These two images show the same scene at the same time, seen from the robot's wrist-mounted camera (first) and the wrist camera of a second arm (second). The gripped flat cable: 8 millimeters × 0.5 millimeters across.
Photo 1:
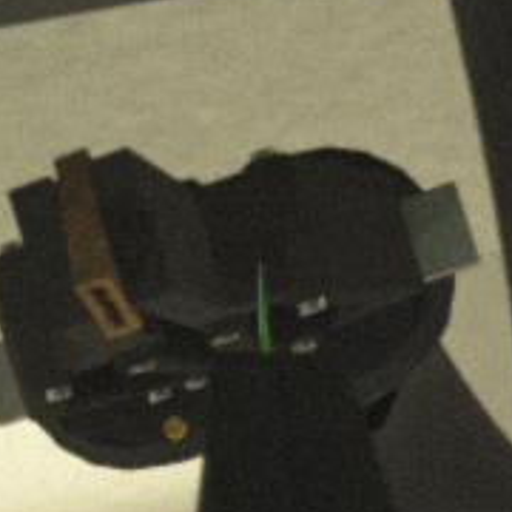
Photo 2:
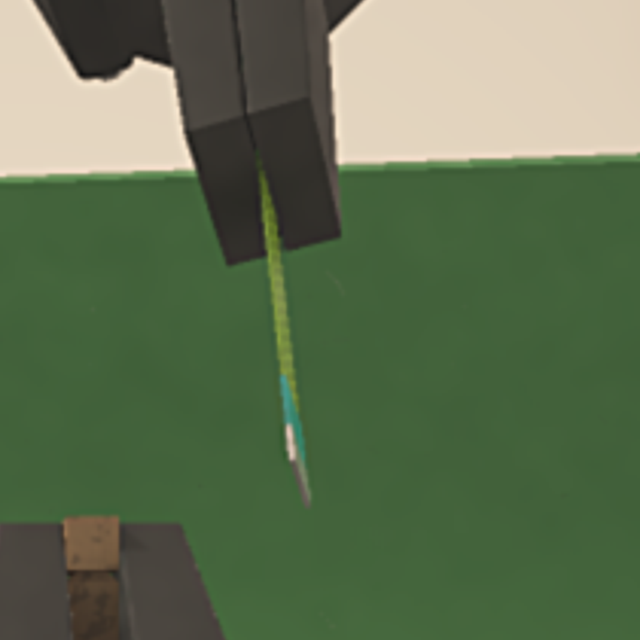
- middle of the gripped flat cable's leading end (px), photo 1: (260, 291)
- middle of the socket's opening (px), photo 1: (109, 308)
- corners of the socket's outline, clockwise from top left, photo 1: (90, 291), (102, 286), (127, 325), (116, 329)
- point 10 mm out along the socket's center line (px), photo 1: (120, 369)
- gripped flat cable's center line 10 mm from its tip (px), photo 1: (264, 322)
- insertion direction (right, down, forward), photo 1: [-0.18, -0.86, 0.49]
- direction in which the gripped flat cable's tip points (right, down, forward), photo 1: [0.00, -0.52, 0.85]
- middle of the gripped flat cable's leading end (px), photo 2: (300, 483)
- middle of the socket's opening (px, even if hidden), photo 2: (88, 521)
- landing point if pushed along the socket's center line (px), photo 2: (300, 519)
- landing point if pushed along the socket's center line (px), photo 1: (255, 271)
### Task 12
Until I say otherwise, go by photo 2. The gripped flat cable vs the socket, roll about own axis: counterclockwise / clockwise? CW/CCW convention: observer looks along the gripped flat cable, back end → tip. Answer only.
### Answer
clockwise
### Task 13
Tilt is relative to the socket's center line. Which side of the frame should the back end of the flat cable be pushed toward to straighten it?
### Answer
Right
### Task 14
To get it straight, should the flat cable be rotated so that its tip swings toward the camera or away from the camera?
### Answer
Away from the camera
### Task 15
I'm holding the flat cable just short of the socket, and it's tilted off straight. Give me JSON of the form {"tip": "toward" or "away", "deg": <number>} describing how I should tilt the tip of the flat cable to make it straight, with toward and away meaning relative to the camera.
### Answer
{"tip": "away", "deg": 30}
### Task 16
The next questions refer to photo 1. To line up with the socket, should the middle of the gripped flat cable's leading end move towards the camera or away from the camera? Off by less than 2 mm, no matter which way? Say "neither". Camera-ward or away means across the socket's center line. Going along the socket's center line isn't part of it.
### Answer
neither
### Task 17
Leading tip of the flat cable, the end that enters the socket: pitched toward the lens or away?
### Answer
Away
